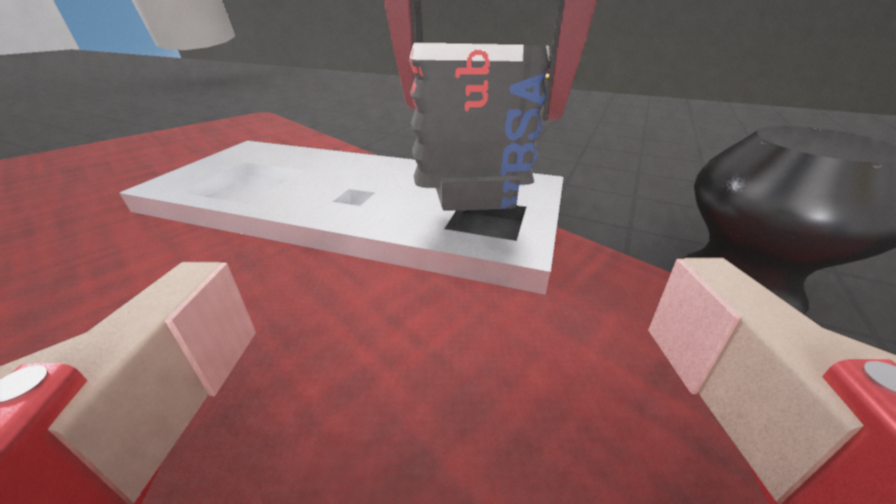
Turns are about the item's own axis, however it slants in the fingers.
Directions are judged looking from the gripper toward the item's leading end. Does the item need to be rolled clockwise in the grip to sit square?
Yes
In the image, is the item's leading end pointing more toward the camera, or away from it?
Away
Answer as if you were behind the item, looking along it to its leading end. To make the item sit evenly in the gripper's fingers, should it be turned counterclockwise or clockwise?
Clockwise
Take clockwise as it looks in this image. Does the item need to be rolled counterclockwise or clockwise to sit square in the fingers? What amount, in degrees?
Clockwise, 25.9°
